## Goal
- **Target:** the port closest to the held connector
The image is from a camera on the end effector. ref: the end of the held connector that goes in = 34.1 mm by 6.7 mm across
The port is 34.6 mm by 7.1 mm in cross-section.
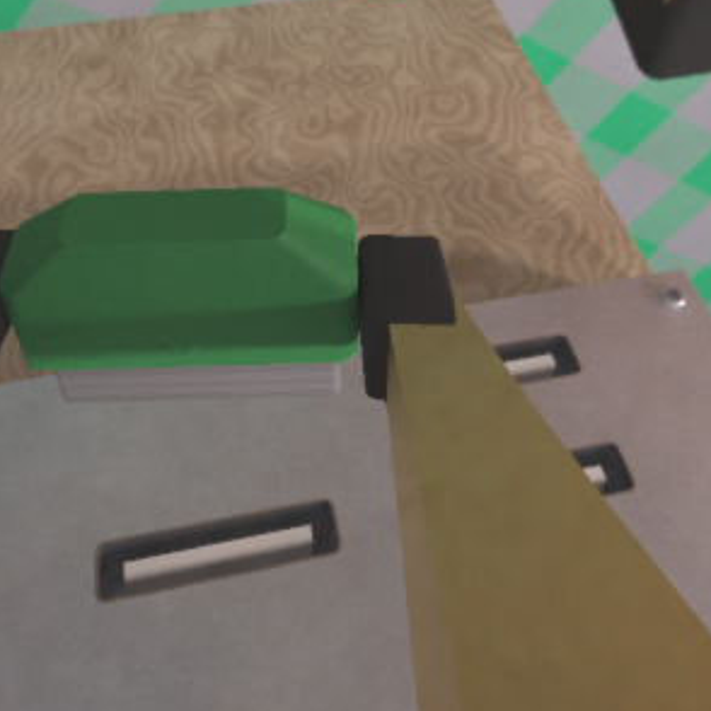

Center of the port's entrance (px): (219, 548)
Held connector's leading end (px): (203, 374)
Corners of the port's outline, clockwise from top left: (97, 545), (330, 499), (340, 550), (97, 602)
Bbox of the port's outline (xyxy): [97, 499, 340, 602]
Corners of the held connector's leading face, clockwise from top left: (74, 353), (339, 345), (341, 397), (62, 404)
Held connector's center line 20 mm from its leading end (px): (184, 274)
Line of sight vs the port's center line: 24 degrees
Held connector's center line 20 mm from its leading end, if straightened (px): (195, 272)
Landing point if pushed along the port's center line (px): (216, 528)
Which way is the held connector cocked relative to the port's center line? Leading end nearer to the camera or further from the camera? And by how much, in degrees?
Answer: 0 degrees
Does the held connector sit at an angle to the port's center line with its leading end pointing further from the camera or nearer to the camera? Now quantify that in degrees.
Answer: 0 degrees
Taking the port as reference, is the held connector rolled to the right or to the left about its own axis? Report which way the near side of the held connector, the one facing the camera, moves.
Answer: Left
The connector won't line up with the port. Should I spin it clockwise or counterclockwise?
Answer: Spin it 11° counterclockwise.
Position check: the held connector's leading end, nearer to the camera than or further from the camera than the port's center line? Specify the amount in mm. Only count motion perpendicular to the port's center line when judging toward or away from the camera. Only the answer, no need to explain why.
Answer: Further, 2.6 mm
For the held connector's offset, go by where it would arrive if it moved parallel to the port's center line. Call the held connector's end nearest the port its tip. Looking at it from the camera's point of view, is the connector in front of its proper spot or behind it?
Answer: behind
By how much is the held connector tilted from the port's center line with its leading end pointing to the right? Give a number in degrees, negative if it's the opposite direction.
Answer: +3
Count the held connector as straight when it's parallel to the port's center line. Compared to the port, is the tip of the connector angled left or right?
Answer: Right.
